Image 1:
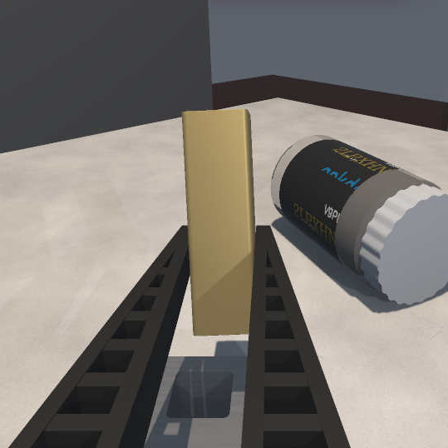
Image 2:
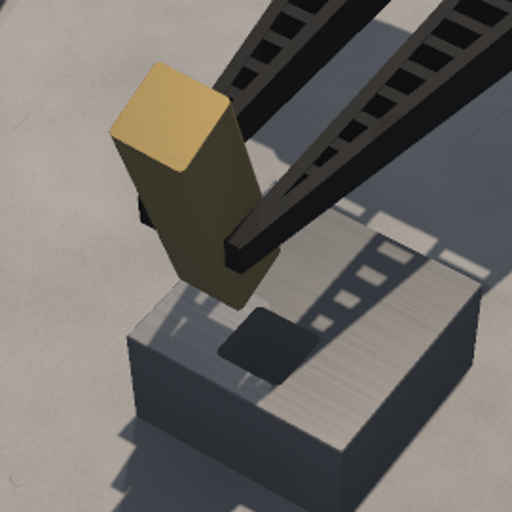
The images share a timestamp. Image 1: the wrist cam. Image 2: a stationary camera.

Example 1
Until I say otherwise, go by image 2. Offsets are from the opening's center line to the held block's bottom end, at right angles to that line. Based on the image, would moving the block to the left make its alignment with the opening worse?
Yes
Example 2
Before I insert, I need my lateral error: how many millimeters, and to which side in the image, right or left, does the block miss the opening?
7.4 mm, left
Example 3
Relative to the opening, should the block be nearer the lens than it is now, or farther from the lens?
Nearer
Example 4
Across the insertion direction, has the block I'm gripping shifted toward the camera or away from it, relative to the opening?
It has shifted away from the camera.
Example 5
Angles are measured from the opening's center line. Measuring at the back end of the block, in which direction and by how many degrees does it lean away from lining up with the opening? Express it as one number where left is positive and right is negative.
+9°
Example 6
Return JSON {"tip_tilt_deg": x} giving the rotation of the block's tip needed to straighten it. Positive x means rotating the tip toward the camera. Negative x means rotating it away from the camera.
{"tip_tilt_deg": 17}
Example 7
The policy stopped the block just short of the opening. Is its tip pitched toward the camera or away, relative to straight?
Its tip is pitched away from the camera.
